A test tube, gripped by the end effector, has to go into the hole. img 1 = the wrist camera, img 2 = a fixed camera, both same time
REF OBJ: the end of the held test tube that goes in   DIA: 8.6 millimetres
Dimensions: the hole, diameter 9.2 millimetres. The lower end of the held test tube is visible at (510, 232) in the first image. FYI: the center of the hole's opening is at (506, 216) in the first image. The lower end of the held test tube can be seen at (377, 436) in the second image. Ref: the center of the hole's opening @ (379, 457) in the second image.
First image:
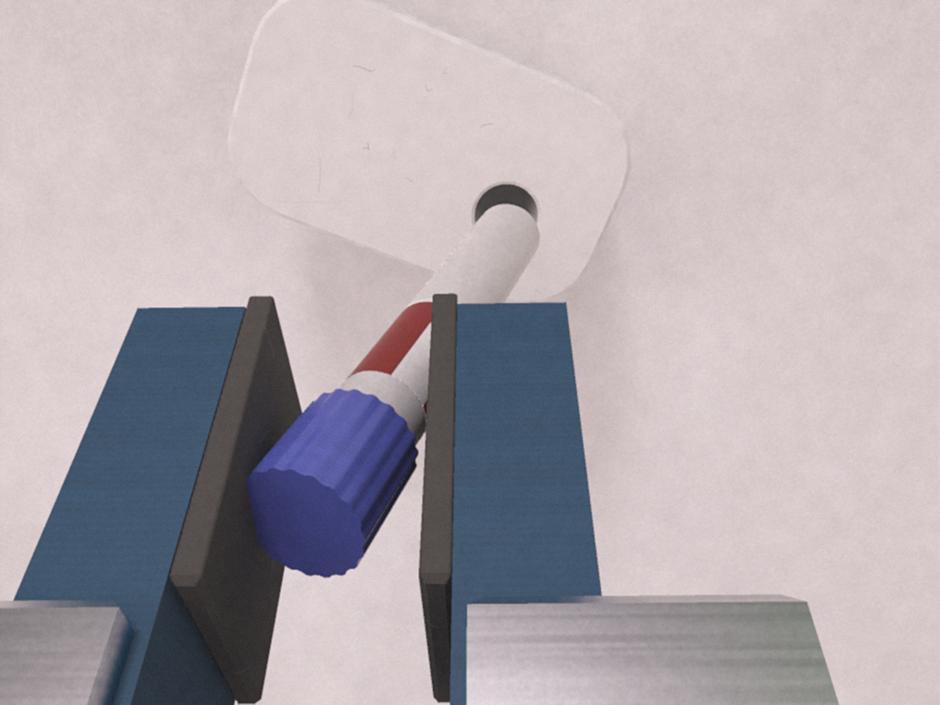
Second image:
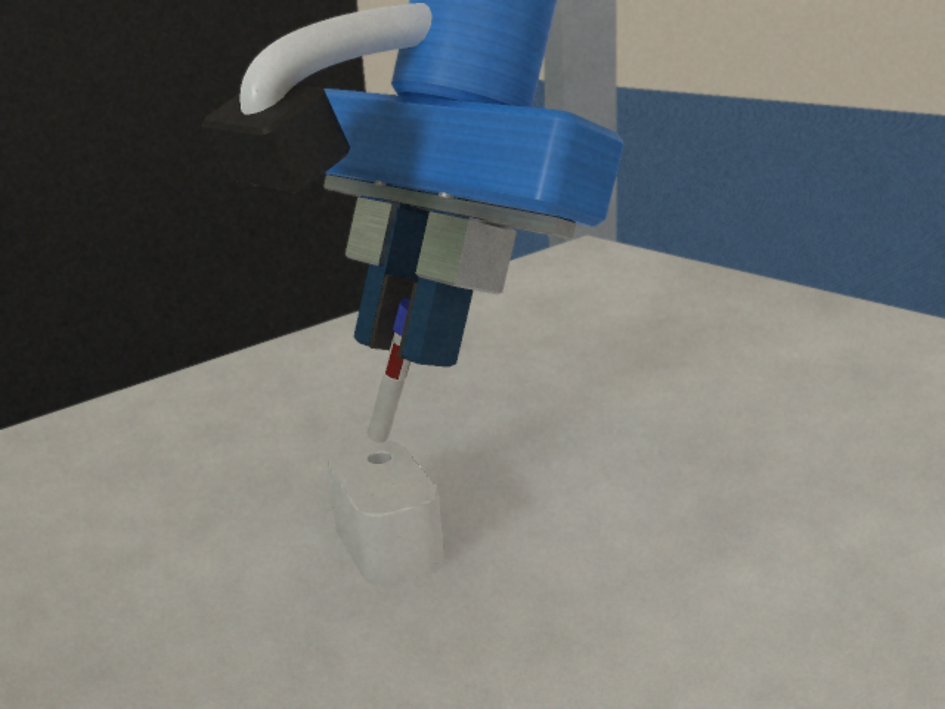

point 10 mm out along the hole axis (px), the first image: (508, 232)
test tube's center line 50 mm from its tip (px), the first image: (350, 454)
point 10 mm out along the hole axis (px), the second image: (377, 434)
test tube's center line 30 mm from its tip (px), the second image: (395, 372)
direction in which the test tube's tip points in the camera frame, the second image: [-0.27, 0.84, 0.46]
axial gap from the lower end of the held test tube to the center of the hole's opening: 9.1 mm
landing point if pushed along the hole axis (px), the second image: (379, 457)
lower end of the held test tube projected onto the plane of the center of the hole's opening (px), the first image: (507, 217)
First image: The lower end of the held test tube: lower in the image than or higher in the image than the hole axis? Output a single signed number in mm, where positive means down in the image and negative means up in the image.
+0.2
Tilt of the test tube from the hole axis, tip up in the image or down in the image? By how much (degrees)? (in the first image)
up, 9.4 deg
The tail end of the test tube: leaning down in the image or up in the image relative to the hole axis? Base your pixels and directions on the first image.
down
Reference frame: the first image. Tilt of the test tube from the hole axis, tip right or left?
right
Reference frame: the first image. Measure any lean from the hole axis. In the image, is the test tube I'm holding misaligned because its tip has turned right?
Yes
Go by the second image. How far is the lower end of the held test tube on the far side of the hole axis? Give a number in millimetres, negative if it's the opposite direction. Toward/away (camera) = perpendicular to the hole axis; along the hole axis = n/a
+0.3
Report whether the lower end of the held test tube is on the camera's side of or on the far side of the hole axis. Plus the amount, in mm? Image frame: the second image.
far side, 0.3 mm
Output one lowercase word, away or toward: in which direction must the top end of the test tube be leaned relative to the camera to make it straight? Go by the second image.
away
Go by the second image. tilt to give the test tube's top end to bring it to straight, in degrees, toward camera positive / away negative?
-8.6°
